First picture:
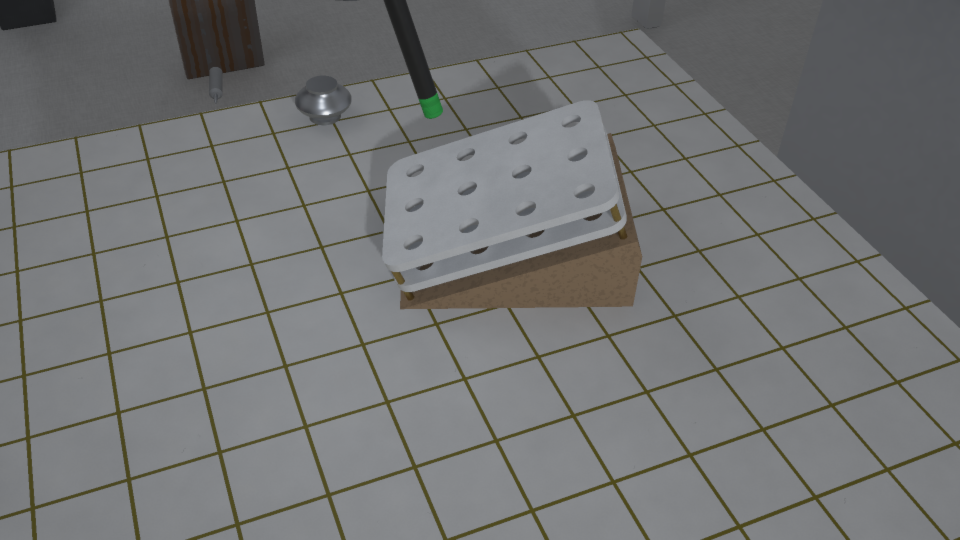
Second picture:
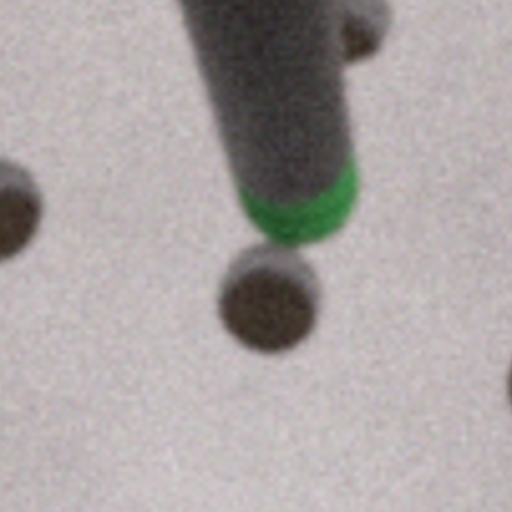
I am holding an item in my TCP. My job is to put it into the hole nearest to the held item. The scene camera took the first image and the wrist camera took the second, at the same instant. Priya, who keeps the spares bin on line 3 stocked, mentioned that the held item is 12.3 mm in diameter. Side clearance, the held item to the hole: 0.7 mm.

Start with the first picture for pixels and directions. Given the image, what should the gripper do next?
Tilt the item's rear end 5.7° to the left and 5.8° nearer to the camera, pivoting on its leading end. Shift the item 1.2 mm to the left and 1.9 mm further from the camera. Then guide it straight in.
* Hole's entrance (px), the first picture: (467,188)
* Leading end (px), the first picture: (434,114)
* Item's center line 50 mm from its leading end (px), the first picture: (408,41)
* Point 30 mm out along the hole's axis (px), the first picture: (451,154)
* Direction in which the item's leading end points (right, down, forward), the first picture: [0.27, 0.77, 0.57]
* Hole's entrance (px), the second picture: (269,297)
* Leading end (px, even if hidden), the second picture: (298,187)
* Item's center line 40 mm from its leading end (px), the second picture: (265,36)
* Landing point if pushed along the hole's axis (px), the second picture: (284,288)
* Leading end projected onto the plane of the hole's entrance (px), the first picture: (469,189)
